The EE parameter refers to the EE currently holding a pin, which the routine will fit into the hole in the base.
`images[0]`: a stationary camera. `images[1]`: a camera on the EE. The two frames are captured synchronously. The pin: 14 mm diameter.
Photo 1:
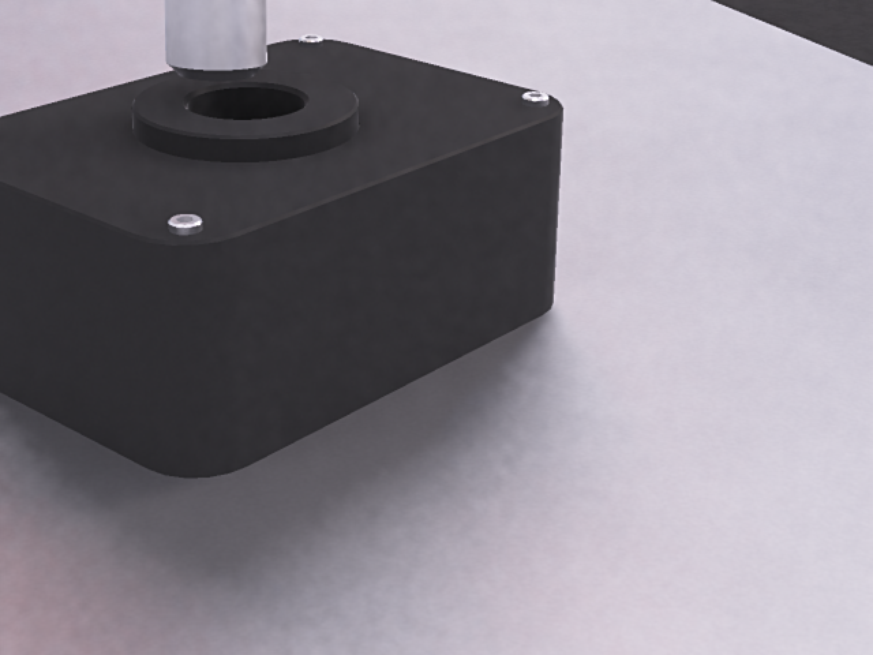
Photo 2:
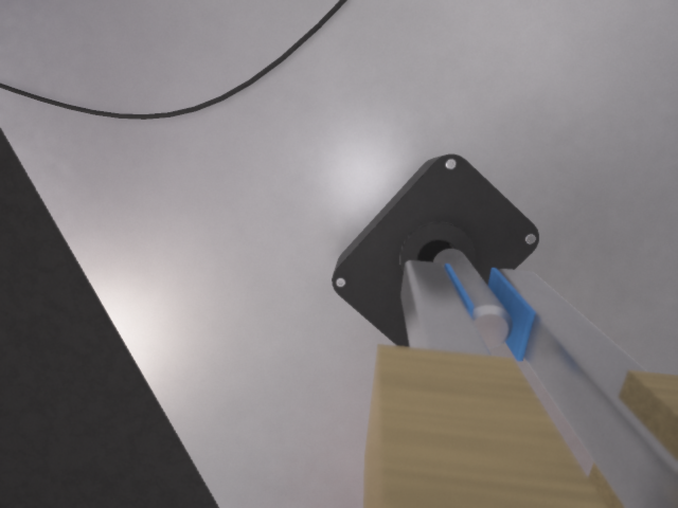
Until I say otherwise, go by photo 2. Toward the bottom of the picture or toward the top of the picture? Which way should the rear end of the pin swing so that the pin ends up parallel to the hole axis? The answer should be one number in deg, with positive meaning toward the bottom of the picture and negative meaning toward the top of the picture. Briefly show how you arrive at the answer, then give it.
Tip at (449, 263)
50 mm back along its center line: (482, 320)
If it were straight, that would be at (487, 302)
The difference has a component of 18.6 px toward the bottom of the picture
At about 3.29 px/mm, that's 18.6 / 3.29 = 5.7 mm
Its rear end leans asin(5.7 / 50) = 7° that way, so its tip points toward the top of the picture
Answer: -7
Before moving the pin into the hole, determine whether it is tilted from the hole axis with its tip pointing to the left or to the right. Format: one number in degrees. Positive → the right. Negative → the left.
1
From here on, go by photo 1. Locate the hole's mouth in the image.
(245, 100)
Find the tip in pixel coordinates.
(216, 74)
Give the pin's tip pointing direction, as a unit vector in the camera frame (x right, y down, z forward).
[-0.03, 0.95, 0.32]
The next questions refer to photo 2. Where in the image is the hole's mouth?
(437, 259)
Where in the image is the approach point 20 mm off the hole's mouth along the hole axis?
(448, 271)
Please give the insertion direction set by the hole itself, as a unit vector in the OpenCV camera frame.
[0.07, -0.21, 0.98]
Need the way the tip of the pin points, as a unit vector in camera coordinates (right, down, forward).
[0.08, -0.32, 0.94]
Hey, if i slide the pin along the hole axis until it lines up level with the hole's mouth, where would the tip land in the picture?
(447, 261)
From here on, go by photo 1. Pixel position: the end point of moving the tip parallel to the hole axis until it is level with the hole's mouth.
(217, 98)
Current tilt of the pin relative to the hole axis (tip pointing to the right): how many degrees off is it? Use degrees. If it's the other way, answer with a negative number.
-1
